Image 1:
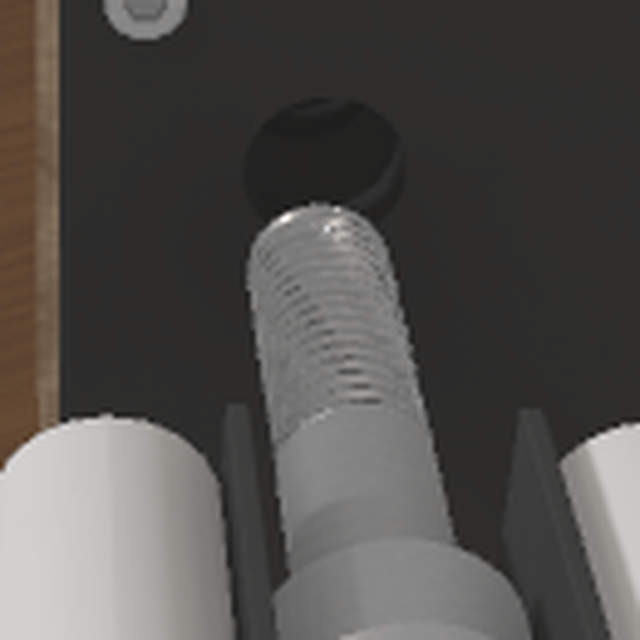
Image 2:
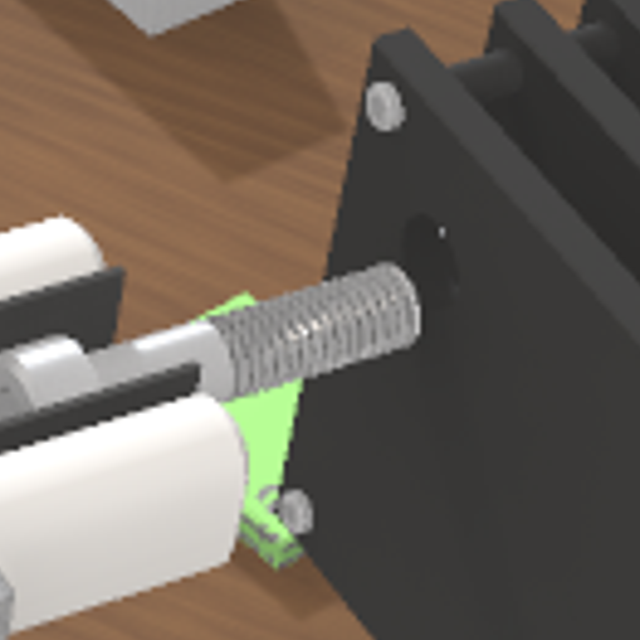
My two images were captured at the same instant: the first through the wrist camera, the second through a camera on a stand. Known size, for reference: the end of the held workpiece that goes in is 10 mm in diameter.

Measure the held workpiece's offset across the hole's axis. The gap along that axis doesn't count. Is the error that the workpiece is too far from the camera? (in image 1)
Yes
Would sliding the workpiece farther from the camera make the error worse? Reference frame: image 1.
Yes
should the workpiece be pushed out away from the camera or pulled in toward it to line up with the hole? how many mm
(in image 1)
pulled in toward the camera, 5.5 mm
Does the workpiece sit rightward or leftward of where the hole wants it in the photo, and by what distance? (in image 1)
Leftward, 1.8 mm
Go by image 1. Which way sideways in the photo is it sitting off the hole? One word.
left
